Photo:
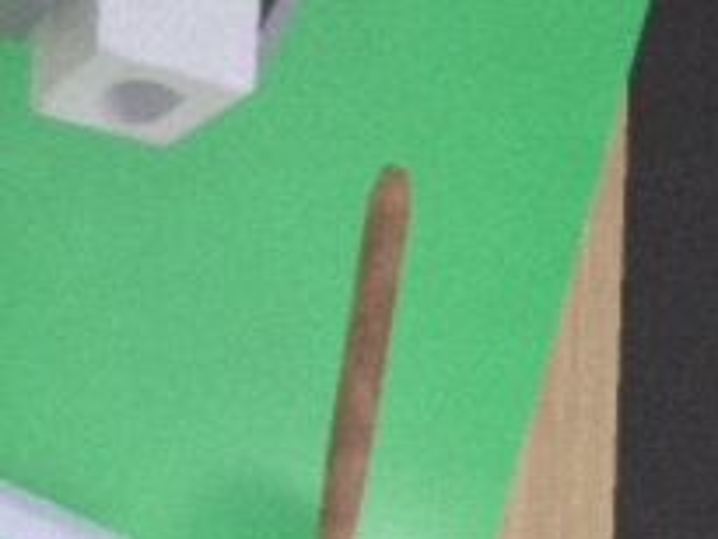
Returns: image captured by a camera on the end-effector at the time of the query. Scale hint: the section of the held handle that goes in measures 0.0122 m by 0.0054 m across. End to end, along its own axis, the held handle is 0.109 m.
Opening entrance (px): (136,103)
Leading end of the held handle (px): (392,177)
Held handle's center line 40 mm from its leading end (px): (341,493)
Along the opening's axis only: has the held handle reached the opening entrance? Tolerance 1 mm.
Yes
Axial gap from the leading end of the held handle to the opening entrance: 1 mm
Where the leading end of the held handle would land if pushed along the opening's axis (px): (393,172)
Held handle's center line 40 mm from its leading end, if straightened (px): (367,497)
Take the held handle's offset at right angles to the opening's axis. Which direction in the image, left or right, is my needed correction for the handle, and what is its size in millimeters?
Left, 30 mm
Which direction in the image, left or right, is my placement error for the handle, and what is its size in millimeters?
Right, 30 mm
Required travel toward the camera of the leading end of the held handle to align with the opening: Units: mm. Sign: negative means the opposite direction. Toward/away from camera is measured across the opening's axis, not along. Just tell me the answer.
+15
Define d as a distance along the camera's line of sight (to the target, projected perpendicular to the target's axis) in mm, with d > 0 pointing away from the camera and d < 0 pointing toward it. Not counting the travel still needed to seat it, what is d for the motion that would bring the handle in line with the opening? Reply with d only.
-15
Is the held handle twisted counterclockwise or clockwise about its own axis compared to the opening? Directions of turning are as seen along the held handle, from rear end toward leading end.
Counterclockwise
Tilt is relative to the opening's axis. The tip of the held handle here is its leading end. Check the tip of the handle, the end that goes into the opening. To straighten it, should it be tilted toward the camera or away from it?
Toward the camera
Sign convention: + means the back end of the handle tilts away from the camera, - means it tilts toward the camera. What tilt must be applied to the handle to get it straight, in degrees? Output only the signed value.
+5
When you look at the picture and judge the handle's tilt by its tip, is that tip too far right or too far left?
The tip is too far right.
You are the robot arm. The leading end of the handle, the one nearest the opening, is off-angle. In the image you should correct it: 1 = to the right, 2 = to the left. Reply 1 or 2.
2
